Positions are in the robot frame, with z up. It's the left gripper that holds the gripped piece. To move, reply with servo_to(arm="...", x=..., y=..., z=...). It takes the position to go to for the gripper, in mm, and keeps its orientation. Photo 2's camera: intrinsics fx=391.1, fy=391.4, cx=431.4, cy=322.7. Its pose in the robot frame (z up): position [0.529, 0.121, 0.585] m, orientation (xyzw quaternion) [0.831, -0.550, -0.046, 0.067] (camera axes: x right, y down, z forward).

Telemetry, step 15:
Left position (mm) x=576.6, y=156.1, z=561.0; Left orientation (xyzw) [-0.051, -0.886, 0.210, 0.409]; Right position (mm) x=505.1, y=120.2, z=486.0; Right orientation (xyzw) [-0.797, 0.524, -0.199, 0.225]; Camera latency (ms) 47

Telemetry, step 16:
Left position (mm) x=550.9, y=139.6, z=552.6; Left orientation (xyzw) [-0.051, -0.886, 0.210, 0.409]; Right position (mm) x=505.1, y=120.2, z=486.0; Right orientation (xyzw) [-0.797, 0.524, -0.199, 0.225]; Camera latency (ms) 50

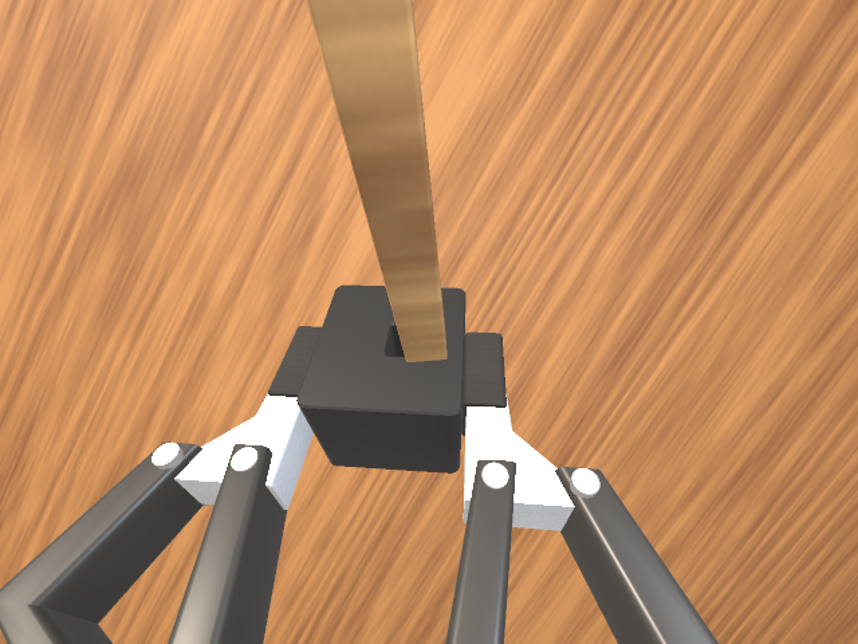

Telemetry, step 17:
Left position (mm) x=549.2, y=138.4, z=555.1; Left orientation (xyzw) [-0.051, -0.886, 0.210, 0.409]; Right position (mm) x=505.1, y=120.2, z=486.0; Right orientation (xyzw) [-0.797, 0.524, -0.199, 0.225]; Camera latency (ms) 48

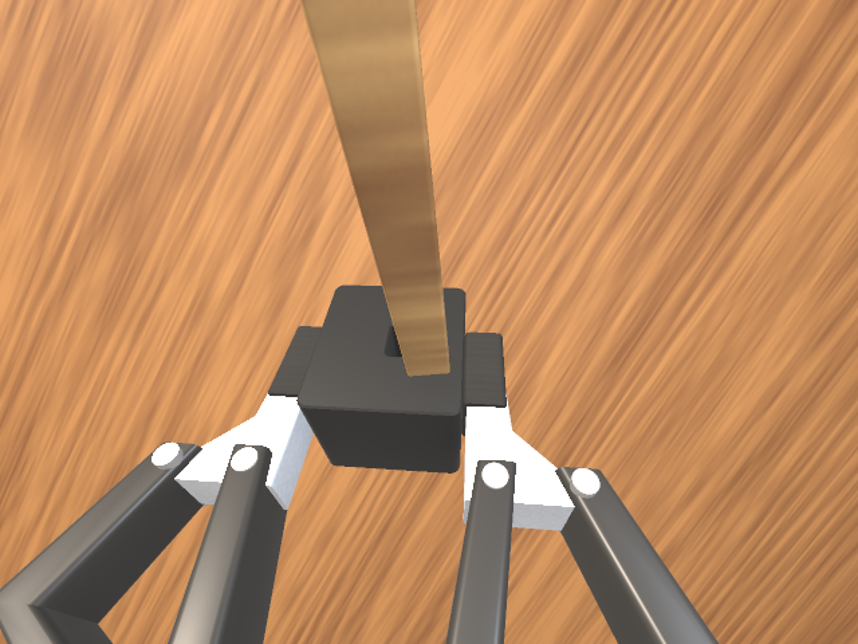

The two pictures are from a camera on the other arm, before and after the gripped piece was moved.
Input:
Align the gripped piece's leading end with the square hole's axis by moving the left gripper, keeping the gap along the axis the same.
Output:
servo_to(arm="left", x=552.1, y=144.4, z=548.5)
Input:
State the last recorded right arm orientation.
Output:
[-0.797, 0.524, -0.199, 0.225]
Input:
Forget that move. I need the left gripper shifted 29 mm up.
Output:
servo_to(arm="left", x=549.2, y=138.4, z=584.1)
